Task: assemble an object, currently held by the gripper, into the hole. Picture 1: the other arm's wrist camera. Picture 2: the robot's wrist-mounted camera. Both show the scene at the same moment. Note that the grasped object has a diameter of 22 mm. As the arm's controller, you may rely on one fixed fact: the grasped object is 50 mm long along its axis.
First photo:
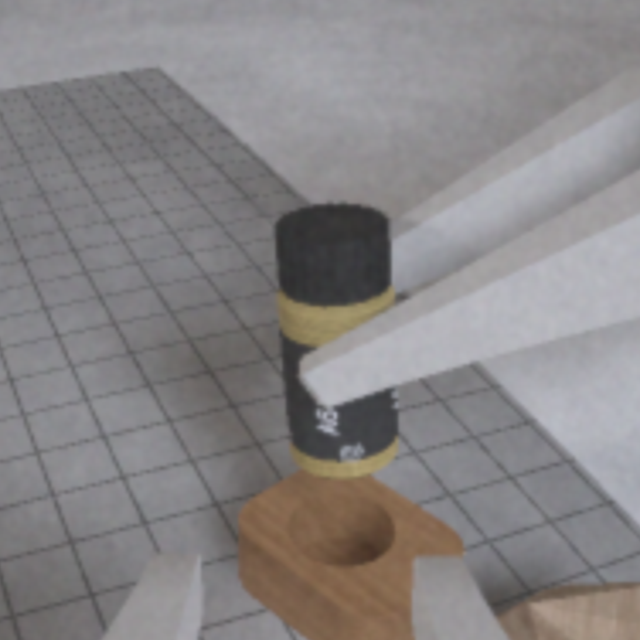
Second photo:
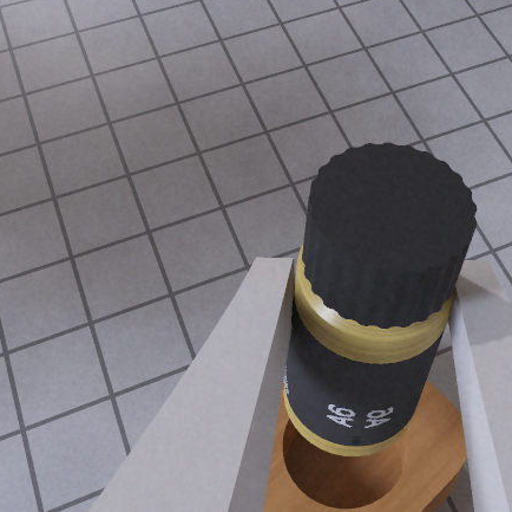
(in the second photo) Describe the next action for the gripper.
Swing the object's back end 4° to the left and 6° toward the viewer, pivoting on its bottom. Move the object 0.6 mm toward the viewer. Then slide it straight in.
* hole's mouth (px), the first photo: (341, 528)
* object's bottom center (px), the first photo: (344, 454)
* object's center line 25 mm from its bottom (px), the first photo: (338, 346)
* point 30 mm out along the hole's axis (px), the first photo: (350, 417)
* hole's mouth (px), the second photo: (345, 444)
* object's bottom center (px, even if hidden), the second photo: (348, 398)
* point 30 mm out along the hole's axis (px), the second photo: (350, 378)
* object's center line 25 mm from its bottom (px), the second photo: (367, 316)
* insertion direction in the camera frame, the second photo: [-0.04, 0.59, 0.81]
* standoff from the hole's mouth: 20.4 mm
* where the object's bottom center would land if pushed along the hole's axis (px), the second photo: (345, 440)
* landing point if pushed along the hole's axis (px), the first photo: (339, 528)
